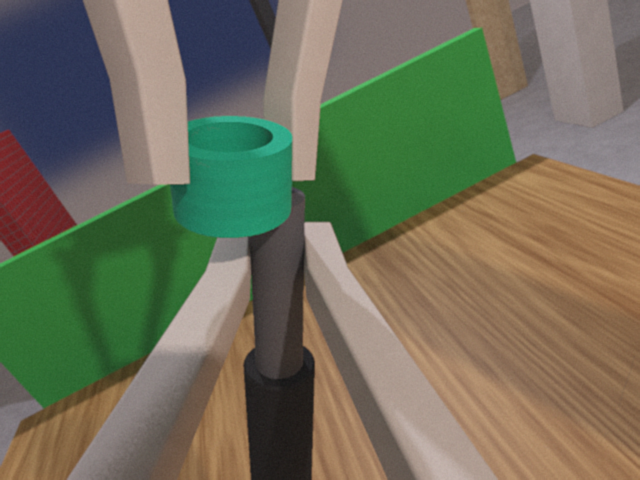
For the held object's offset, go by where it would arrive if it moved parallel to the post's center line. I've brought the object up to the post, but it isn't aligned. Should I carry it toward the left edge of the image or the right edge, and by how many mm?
The right edge, 9 mm

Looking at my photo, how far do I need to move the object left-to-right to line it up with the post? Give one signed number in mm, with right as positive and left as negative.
+9 mm

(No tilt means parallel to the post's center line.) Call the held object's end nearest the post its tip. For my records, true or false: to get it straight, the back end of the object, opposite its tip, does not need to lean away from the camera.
False

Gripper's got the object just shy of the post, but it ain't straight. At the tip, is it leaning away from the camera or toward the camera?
Away

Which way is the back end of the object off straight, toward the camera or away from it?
Toward the camera, by 3°.

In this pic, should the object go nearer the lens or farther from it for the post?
Farther
